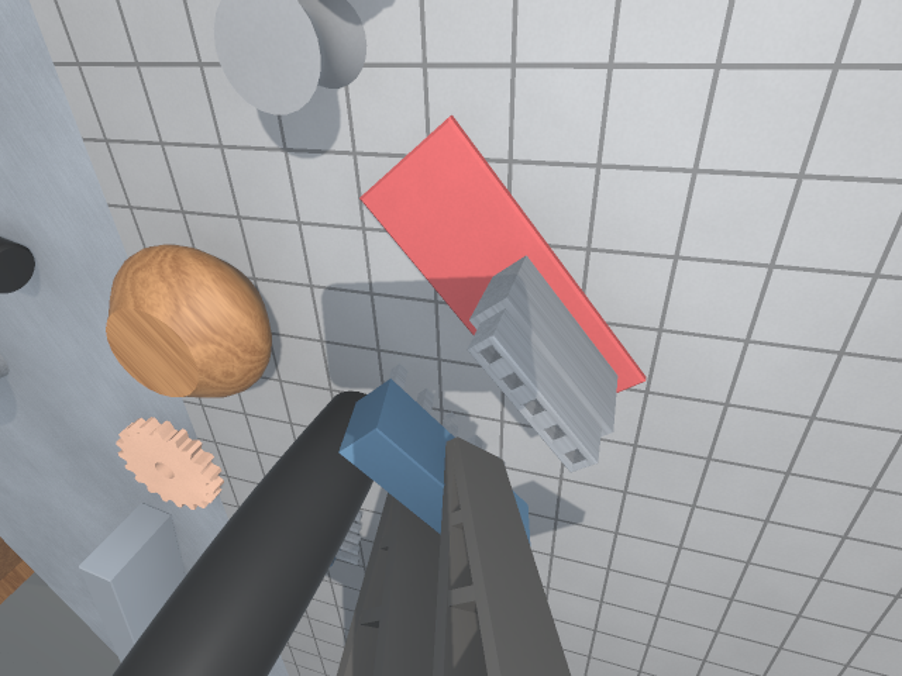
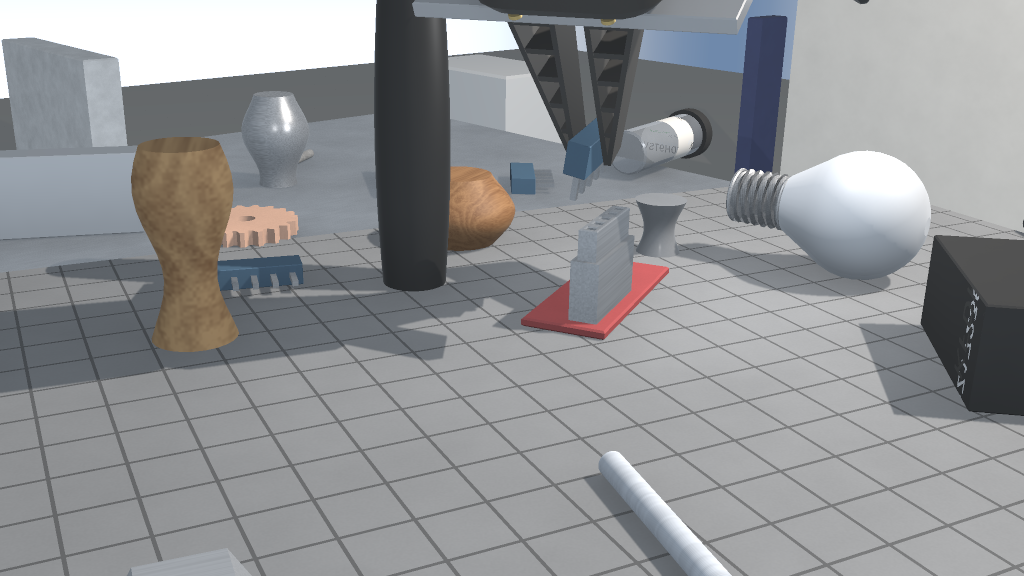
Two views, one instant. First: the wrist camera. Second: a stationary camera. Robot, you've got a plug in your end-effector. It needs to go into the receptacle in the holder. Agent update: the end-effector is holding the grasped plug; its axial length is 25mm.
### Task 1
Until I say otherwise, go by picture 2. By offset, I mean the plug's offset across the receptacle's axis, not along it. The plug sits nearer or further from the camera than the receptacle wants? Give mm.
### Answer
Further, 14.6 mm.

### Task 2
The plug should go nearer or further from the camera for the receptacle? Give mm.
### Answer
Nearer, 14.6 mm.

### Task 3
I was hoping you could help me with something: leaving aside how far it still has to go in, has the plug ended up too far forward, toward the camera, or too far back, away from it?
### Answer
back

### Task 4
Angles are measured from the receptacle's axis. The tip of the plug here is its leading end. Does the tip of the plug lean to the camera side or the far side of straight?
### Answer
It leans to the far side, by 10.9°.

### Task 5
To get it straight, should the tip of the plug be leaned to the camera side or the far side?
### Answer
Lean it 10.9° to the camera side.

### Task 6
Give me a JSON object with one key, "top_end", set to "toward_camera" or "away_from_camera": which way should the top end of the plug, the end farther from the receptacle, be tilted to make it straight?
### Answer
{"top_end": "away_from_camera"}

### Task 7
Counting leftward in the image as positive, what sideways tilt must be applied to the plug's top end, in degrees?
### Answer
7.3°

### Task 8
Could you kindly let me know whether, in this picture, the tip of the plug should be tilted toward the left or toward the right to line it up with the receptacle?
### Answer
The tip should be tilted toward the right.

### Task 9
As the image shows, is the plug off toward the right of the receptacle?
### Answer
No

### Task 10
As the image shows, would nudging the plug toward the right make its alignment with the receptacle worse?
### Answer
No

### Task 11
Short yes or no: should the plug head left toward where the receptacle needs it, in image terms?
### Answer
No
